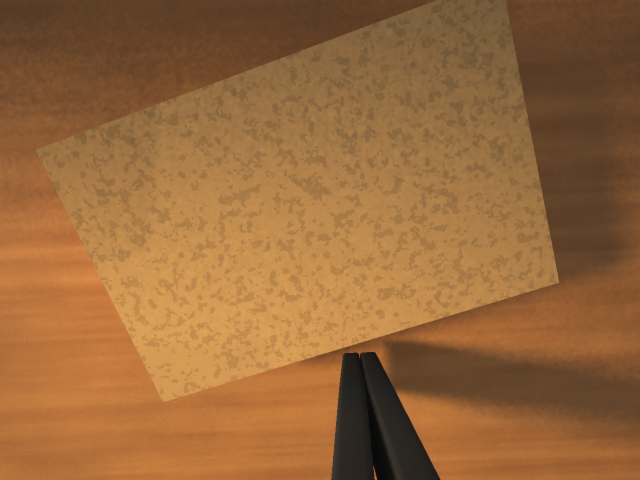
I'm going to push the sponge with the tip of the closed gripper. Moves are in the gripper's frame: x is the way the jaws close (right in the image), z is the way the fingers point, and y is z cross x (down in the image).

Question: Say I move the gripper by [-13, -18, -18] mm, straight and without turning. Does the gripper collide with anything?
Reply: Yes

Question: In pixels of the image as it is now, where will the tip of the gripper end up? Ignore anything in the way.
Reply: [318, 365]
